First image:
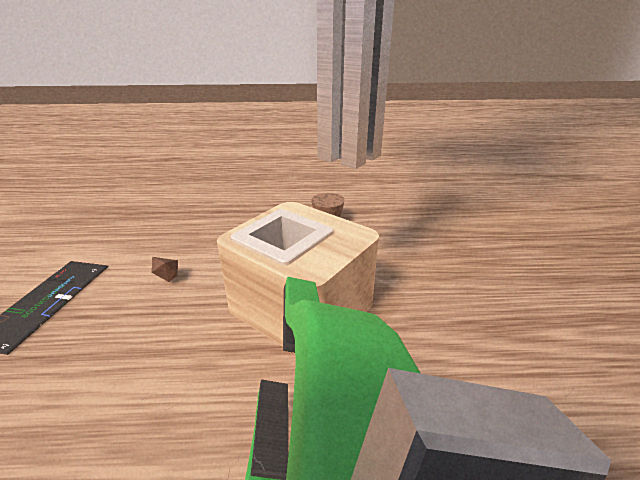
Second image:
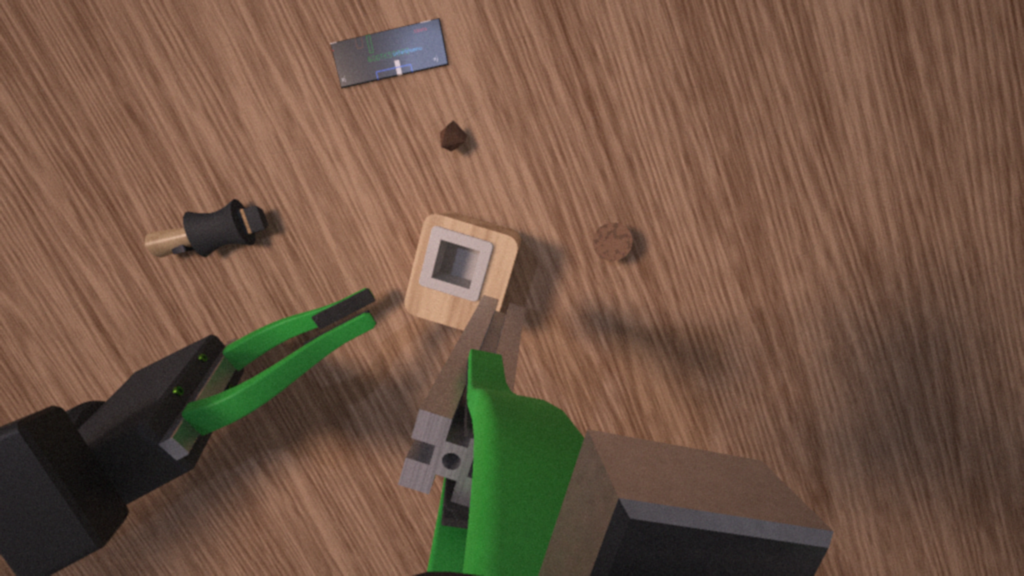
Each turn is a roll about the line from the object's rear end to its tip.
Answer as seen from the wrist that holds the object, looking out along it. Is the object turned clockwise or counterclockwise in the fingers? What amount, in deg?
clockwise, 3 deg

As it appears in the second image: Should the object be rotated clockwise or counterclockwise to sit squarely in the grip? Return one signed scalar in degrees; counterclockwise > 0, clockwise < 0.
3

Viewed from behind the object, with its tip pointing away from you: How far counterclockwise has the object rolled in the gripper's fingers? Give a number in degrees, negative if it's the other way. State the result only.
-3
